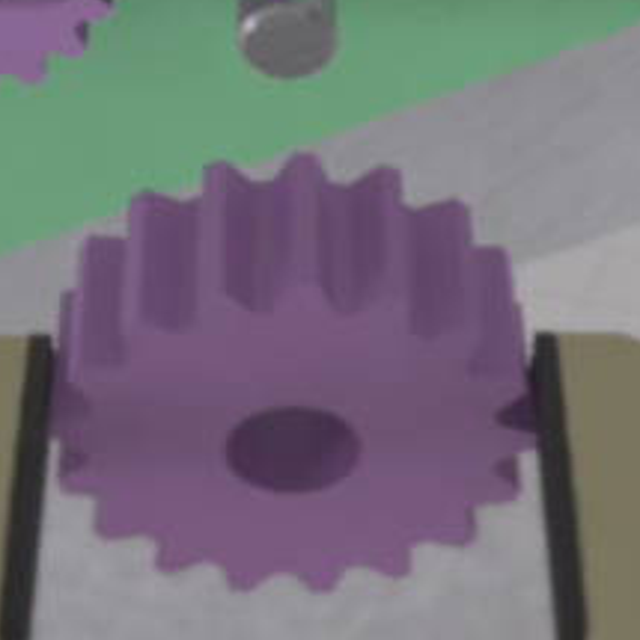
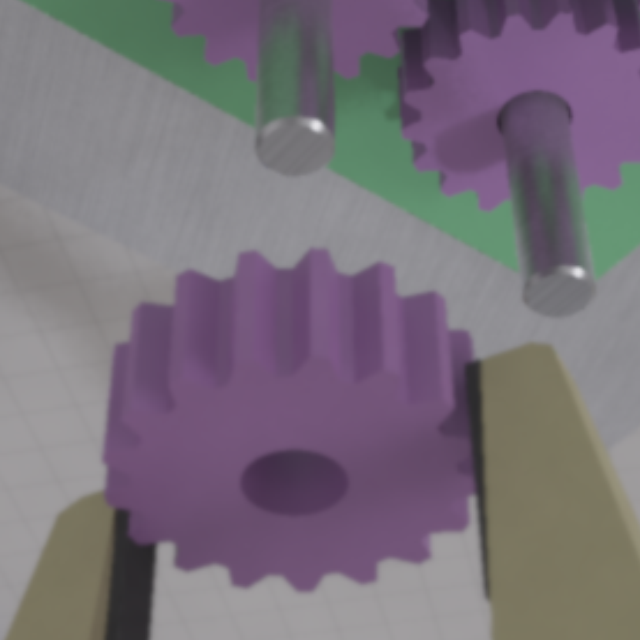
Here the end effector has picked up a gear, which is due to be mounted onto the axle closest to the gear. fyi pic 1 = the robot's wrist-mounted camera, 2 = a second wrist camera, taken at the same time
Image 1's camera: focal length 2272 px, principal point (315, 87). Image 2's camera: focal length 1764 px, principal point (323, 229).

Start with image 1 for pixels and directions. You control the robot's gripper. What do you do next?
It's lined up and straight, so slide it straight on.
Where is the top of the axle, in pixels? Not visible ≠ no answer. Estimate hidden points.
(287, 47)
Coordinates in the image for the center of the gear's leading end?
(291, 318)
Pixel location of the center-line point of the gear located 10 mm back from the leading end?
(292, 439)
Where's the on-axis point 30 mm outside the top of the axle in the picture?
(291, 355)
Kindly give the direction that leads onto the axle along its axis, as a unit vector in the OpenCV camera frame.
[-0.02, -0.67, 0.74]
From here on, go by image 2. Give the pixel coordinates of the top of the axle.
(295, 150)
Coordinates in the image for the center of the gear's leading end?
(295, 375)
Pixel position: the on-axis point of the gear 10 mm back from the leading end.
(294, 474)
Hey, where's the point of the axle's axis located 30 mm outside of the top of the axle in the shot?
(293, 402)
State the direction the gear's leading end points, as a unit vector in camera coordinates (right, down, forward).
[-0.01, -0.70, 0.71]
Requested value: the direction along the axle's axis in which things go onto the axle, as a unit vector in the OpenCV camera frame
[-0.01, -0.70, 0.71]
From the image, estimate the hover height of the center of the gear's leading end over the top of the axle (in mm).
27.0 mm
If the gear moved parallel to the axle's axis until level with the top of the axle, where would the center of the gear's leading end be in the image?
(295, 152)
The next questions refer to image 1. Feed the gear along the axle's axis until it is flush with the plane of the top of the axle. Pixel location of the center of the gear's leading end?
(288, 45)
